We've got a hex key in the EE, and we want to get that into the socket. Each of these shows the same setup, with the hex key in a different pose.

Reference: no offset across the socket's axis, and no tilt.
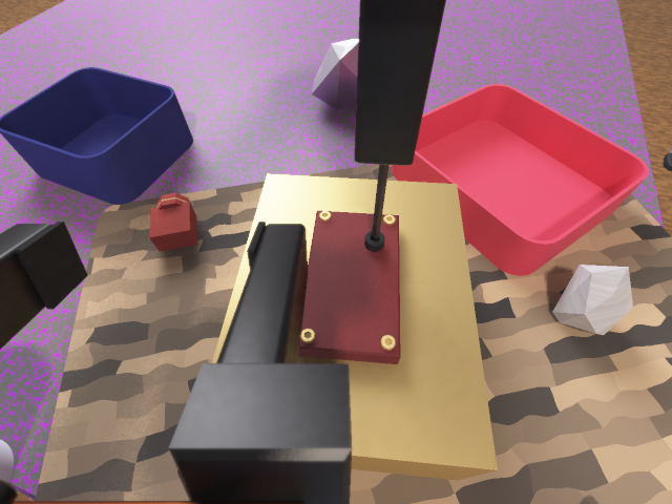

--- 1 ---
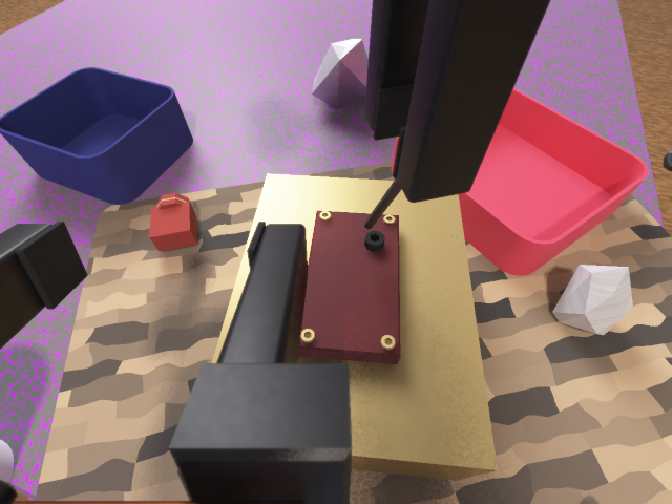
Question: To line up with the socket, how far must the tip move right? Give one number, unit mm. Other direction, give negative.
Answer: 4.1
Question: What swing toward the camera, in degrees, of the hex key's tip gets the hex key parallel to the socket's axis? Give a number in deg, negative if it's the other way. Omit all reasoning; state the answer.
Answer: 15
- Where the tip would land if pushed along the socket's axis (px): x=366, y=239
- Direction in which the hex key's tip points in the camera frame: [-0.20, 0.30, 0.93]
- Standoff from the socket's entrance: 10.8 mm

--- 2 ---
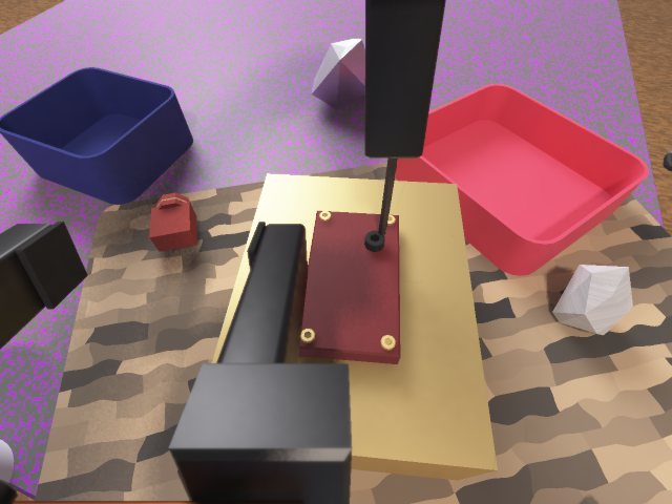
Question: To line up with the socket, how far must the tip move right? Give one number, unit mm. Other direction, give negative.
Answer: -3.3
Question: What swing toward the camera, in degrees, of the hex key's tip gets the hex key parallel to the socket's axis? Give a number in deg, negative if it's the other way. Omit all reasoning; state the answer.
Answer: -1
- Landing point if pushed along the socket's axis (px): x=382, y=232
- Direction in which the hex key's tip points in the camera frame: [0.01, 0.59, 0.81]
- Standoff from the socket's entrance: 0.2 mm

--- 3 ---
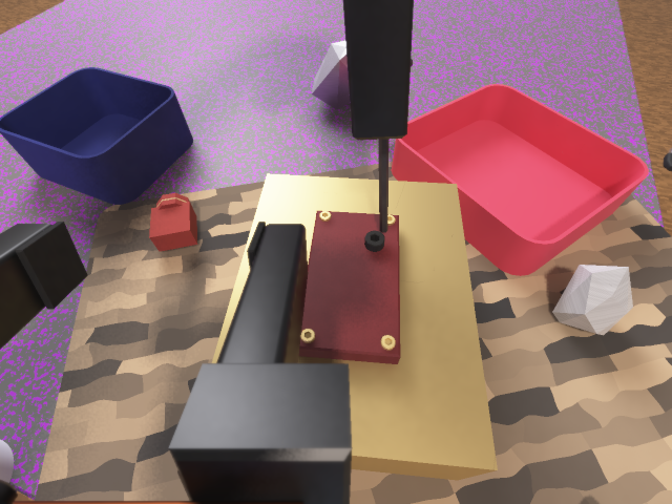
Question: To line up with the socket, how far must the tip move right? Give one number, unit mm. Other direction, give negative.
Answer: -3.9
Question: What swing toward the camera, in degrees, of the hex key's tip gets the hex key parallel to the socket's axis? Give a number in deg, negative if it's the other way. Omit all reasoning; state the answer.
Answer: -8
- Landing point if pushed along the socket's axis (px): x=383, y=231
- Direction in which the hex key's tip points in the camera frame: [0.10, 0.70, 0.71]
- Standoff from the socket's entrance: 0.5 mm

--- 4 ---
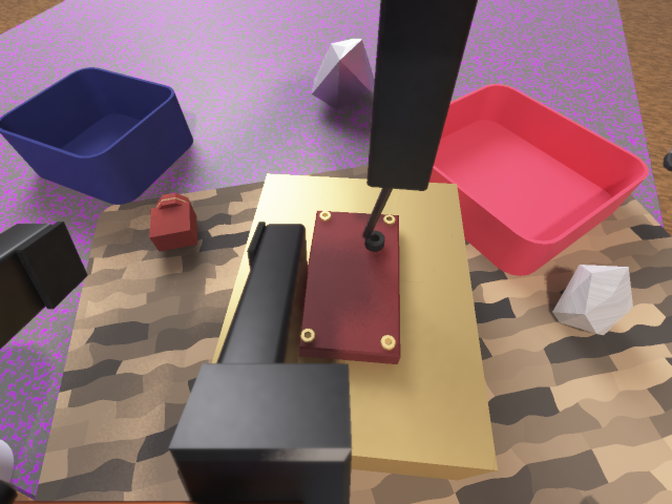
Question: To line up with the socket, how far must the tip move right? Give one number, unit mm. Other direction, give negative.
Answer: 4.6
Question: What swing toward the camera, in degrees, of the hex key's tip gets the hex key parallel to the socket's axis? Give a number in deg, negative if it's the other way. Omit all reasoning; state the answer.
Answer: 8
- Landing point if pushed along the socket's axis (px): x=366, y=237
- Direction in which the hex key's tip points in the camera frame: [-0.14, 0.43, 0.89]
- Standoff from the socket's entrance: 1.2 mm

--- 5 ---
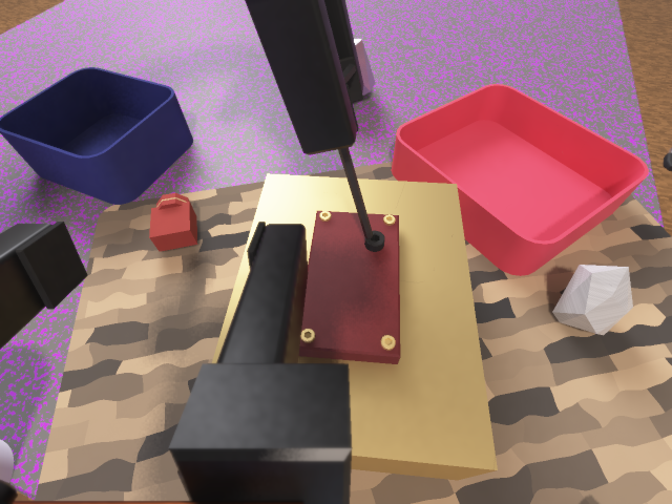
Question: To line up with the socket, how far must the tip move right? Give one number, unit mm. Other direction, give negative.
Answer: 3.1
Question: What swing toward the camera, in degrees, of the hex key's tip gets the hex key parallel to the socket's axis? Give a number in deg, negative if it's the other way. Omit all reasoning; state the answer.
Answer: -8
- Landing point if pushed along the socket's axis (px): x=369, y=237
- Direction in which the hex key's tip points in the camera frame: [0.28, 0.68, 0.68]
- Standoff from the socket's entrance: 0.7 mm

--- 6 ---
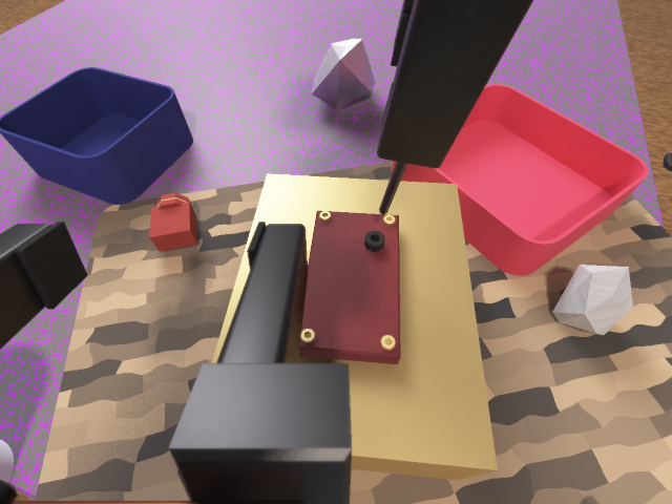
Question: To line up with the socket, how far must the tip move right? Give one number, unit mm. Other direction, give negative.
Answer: -2.2
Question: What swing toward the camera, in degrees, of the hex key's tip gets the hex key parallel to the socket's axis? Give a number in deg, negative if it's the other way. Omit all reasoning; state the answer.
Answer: 13
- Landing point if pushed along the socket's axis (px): x=380, y=231
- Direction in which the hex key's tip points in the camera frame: [-0.06, 0.36, 0.93]
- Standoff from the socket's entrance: 15.5 mm

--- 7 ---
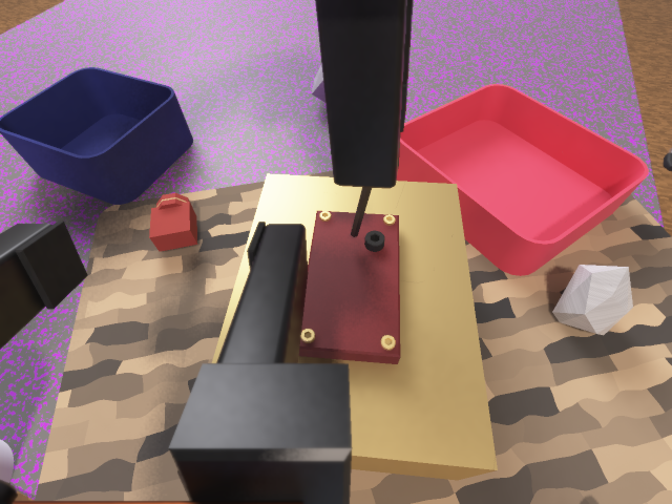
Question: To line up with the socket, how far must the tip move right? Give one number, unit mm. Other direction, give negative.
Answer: 10.7
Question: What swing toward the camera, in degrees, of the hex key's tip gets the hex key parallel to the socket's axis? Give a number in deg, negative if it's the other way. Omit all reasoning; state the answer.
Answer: 10
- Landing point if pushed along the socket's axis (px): x=354, y=236
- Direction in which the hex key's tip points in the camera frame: [-0.08, 0.41, 0.91]
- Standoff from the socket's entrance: 1.9 mm
